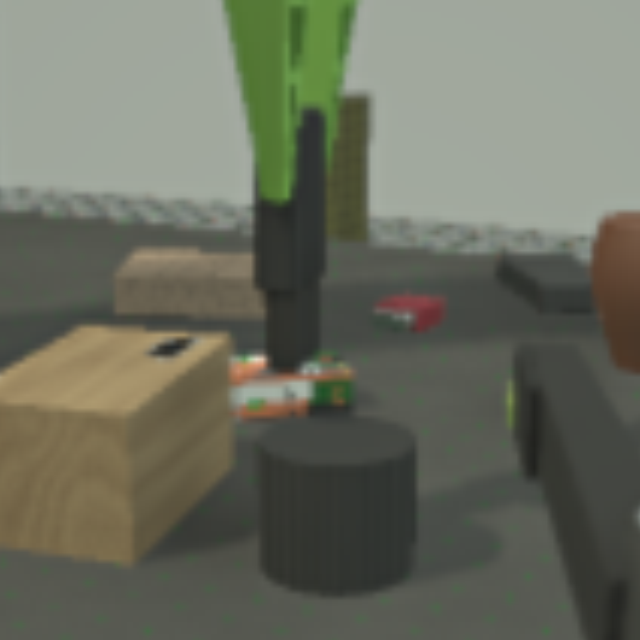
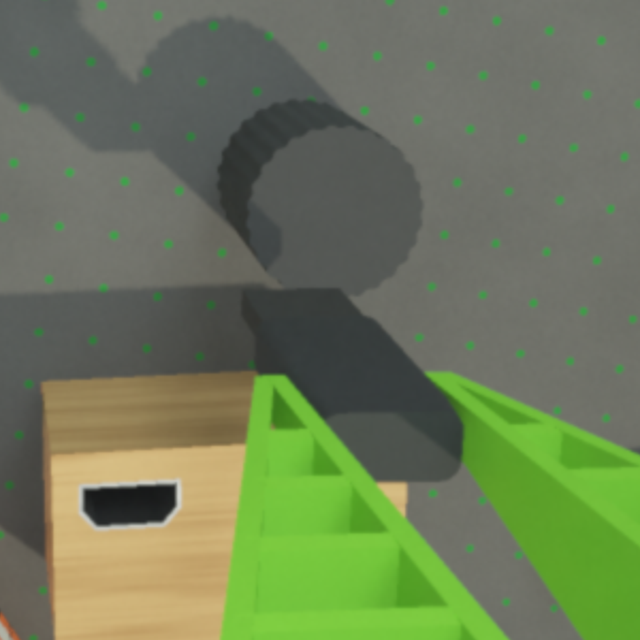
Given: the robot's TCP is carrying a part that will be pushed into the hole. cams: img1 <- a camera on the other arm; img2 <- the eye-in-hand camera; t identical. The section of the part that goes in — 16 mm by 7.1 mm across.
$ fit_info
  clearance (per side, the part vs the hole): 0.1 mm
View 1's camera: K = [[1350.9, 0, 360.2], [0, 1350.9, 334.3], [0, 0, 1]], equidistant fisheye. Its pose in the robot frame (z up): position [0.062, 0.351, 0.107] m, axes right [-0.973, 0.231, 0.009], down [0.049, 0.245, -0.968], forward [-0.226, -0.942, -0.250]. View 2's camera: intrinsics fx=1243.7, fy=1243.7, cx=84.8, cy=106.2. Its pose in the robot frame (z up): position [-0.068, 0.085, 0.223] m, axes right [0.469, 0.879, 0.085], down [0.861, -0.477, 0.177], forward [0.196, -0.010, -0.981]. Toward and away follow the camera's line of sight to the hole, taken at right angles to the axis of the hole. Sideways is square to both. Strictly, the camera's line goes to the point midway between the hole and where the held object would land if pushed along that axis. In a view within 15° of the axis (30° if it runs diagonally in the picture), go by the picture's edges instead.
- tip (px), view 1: (290, 363)
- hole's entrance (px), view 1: (170, 347)
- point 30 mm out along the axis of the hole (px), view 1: (167, 216)
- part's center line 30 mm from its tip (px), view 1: (290, 214)
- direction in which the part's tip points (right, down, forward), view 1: [-0.01, 0.97, 0.25]
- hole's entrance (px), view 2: (130, 505)
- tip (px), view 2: (289, 309)
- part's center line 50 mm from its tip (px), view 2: (389, 446)
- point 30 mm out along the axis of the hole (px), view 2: (154, 605)
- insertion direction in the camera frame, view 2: [-0.08, -0.18, 0.98]
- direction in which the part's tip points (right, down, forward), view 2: [-0.08, -0.18, 0.98]
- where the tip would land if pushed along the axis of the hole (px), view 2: (280, 296)
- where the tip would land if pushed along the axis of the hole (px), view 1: (290, 392)
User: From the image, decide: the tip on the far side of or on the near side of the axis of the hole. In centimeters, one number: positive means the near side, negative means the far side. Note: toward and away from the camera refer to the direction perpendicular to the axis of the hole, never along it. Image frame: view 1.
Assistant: 3.62
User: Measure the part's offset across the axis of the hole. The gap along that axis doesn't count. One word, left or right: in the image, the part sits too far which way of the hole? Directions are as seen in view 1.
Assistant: right
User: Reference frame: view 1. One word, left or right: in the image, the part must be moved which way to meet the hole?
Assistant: left
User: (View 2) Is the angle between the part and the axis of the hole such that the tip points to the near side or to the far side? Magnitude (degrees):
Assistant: 0 degrees
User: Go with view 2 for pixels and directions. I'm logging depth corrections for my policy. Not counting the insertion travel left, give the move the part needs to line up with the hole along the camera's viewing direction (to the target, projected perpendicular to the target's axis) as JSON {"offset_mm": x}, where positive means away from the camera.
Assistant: {"offset_mm": 23.6}
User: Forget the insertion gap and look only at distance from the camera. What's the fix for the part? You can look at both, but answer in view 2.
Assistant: Move it away from the camera.
